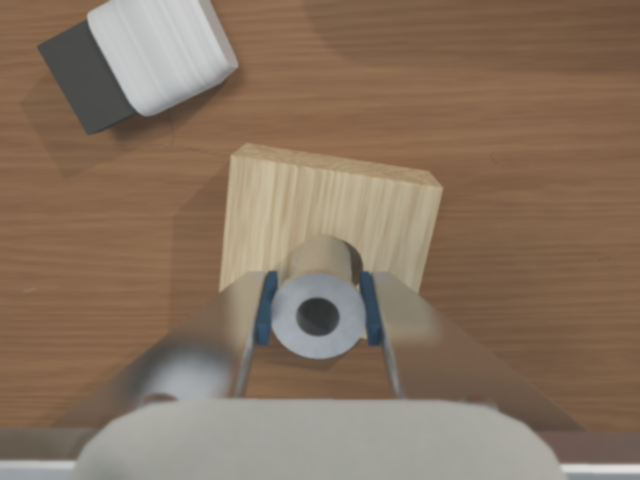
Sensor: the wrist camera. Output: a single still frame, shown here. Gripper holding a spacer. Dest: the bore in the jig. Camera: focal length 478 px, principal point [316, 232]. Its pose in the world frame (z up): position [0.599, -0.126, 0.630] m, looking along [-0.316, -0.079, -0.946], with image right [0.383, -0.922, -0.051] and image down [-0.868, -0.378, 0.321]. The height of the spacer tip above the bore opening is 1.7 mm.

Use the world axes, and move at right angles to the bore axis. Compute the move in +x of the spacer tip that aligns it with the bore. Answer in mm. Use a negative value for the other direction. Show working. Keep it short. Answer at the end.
Move right ≈ 2.1 mm, along [0.32, -0.95, 0.00]
Move away from the camera ≈ 3.0 mm, along [-0.95, -0.32, 0.00]
x: 2.1 × 0.32 + 3.0 × -0.95 = -2.2 mm
Answer: -2.2
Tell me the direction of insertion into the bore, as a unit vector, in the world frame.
[0.00, 0.00, -1.00]
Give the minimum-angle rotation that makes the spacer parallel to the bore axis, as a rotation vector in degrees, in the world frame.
[0, 0, 0]
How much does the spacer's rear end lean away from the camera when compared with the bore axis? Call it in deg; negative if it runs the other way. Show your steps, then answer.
If it were straight, the spacer would be seen about 22° from end-on
It's seen about 22° from end-on
Its rear end leans 22 - 22 = 0°
Answer: 0
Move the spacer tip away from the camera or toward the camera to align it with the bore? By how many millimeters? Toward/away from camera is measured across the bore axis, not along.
away, 3.0 mm
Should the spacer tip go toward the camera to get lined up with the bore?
no
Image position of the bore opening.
[331, 268]
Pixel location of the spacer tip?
[323, 259]
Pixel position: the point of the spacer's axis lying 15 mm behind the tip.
[320, 284]
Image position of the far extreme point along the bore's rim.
[328, 297]
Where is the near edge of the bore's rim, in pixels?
[333, 238]
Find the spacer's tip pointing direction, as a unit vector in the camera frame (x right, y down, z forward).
[0.05, -0.32, 0.95]
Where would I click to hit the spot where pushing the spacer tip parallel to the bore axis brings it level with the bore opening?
[323, 257]
